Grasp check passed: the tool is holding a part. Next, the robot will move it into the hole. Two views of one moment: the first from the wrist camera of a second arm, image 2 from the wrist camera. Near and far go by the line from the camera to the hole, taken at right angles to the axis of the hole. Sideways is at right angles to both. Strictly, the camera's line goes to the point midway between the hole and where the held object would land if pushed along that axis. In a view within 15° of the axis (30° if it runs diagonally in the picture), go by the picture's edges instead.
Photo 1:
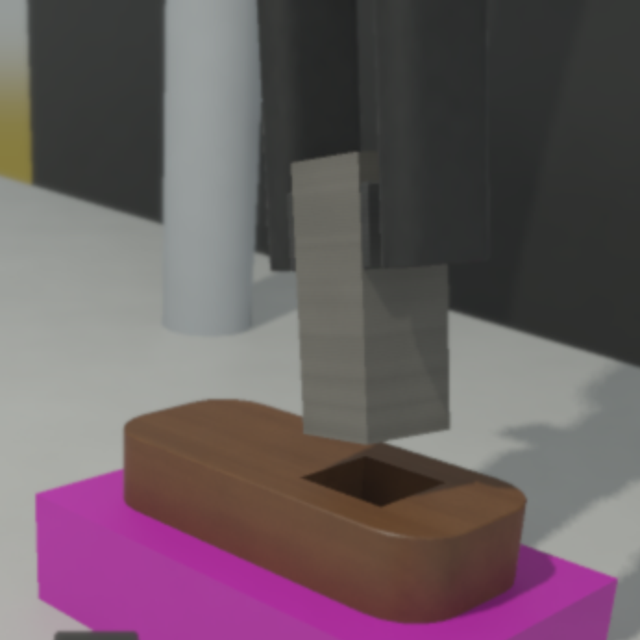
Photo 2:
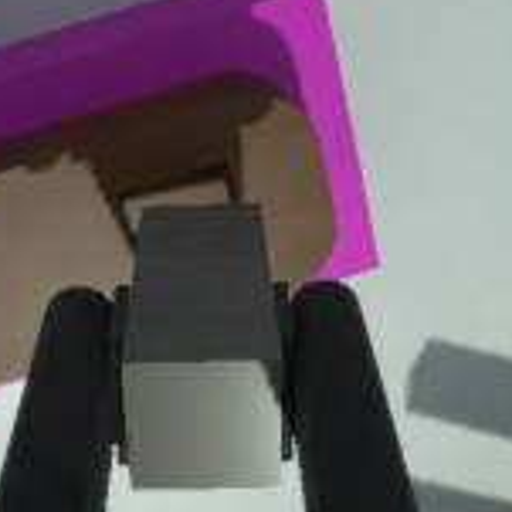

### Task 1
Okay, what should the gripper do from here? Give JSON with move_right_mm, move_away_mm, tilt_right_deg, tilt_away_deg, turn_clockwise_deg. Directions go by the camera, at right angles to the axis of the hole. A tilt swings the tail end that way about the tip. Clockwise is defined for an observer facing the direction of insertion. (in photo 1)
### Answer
{"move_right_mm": 0.3, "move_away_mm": 1.5, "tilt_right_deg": 7, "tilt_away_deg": -8, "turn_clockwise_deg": -12}
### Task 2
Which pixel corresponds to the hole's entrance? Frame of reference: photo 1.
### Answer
[372, 480]
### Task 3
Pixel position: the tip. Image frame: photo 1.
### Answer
[375, 431]
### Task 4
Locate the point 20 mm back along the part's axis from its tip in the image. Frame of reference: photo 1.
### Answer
[372, 323]
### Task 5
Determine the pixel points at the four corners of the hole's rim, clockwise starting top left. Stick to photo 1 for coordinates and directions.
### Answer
[299, 477], [365, 455], [446, 482], [380, 507]
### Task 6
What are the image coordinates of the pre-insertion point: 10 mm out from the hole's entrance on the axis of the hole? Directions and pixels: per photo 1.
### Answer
[377, 430]
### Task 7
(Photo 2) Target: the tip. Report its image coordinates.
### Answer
[202, 258]
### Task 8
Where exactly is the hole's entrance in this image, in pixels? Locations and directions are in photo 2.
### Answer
[185, 228]
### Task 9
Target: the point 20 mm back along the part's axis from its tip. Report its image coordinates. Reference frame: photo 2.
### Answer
[203, 315]
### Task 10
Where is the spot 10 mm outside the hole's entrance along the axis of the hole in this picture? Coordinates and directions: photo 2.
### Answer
[196, 251]
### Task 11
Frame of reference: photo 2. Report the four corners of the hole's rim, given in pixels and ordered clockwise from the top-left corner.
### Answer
[115, 194], [226, 160], [252, 259], [146, 293]
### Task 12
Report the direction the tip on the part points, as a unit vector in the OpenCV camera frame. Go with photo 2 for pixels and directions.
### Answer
[0.03, -0.35, 0.94]
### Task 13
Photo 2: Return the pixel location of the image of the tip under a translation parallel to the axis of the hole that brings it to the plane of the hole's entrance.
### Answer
[191, 233]
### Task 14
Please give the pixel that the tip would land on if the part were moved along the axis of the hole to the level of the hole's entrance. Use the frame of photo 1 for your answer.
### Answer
[370, 482]
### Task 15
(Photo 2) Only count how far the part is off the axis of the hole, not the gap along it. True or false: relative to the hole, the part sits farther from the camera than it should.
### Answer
True
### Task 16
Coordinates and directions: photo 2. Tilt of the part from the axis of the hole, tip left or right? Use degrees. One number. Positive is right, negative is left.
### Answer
10
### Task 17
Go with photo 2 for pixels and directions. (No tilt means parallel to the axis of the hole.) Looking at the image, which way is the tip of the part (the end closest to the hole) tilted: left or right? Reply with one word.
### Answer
right
